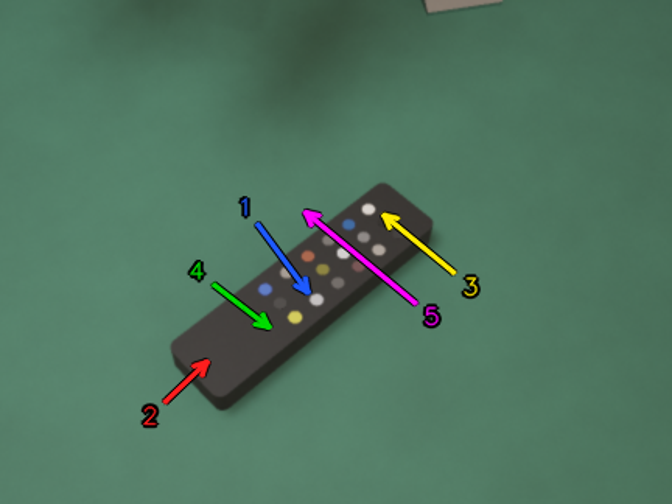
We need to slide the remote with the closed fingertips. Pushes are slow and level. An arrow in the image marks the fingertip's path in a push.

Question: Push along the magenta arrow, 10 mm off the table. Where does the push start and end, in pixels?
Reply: From (415, 303) to (305, 212)

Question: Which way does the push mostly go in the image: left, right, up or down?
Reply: left

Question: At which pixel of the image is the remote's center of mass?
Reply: (306, 290)

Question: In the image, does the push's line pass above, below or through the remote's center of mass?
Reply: Above it

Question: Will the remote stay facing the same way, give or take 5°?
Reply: No.
